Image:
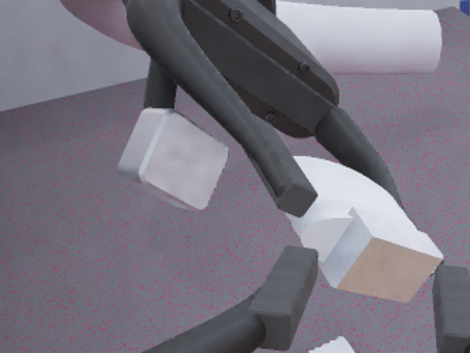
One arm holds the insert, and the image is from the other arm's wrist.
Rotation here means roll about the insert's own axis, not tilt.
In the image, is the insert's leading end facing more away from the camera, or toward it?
toward
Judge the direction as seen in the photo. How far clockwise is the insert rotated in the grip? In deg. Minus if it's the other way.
-7
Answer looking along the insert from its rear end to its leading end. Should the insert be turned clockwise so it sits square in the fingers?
no
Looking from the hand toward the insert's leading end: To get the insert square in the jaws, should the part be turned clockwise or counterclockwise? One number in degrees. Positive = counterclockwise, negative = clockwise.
7
